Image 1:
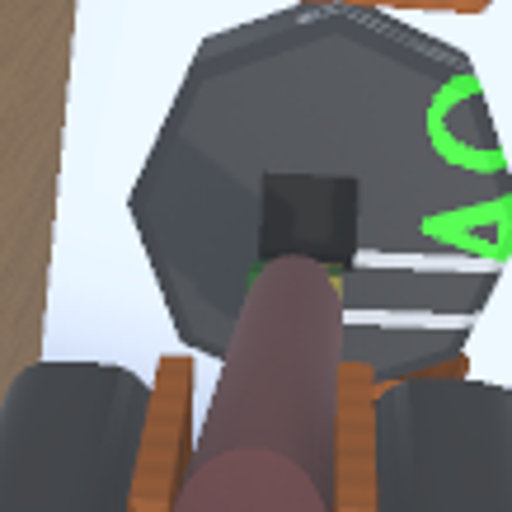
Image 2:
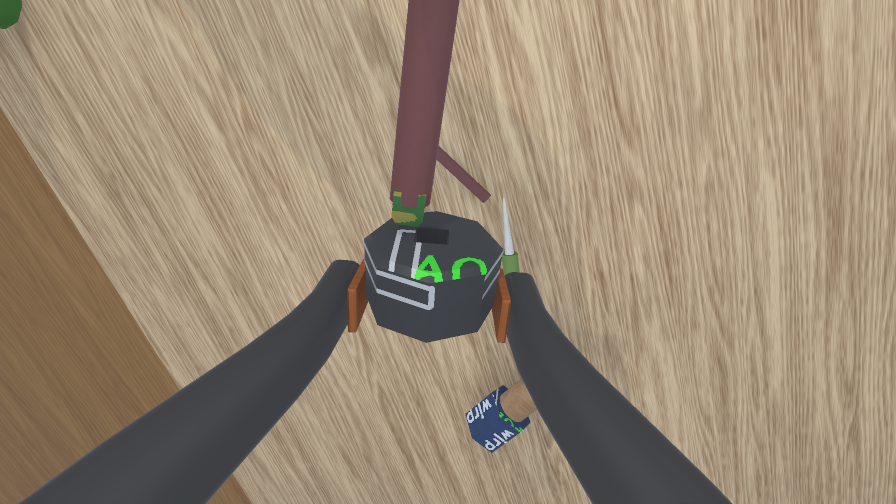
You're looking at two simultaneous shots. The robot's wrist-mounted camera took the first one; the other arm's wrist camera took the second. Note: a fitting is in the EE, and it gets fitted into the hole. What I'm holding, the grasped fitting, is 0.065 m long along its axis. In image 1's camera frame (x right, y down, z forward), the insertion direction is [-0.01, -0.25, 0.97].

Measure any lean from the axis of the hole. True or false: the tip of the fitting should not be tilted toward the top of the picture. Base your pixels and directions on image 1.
False
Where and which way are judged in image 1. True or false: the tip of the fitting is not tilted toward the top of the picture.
True
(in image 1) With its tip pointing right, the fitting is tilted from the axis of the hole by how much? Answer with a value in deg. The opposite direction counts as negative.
1
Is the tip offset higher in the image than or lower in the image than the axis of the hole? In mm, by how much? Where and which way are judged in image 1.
5.6 mm lower
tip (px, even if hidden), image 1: [295, 302]
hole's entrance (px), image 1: [308, 223]
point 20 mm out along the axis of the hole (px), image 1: [306, 286]
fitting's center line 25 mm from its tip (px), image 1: [283, 367]
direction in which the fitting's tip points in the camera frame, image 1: [0.01, -0.17, 0.99]
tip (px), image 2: [407, 220]
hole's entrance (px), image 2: [431, 235]
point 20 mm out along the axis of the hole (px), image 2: [436, 149]
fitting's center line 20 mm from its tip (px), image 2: [418, 132]
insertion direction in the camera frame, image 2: [-0.07, 0.86, 0.51]
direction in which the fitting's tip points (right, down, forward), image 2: [-0.15, 0.86, 0.49]
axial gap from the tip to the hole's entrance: 2.9 mm
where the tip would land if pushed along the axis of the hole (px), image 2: [407, 231]
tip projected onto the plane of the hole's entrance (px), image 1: [296, 293]
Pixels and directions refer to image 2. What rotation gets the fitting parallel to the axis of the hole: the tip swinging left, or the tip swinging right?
right
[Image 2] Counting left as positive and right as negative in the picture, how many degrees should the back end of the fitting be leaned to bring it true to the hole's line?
5°
